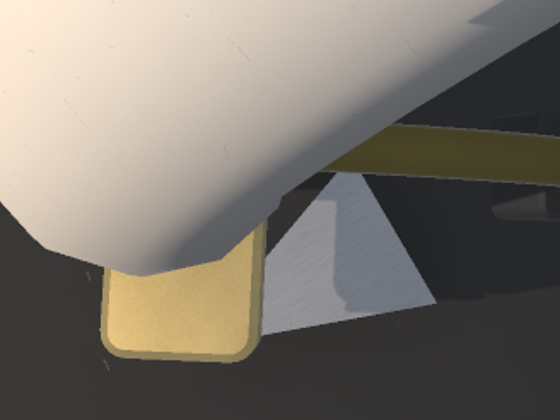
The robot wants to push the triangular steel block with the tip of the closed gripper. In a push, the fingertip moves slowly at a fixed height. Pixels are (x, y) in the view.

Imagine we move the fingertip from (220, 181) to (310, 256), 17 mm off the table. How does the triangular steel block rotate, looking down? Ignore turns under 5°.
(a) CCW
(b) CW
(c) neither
c
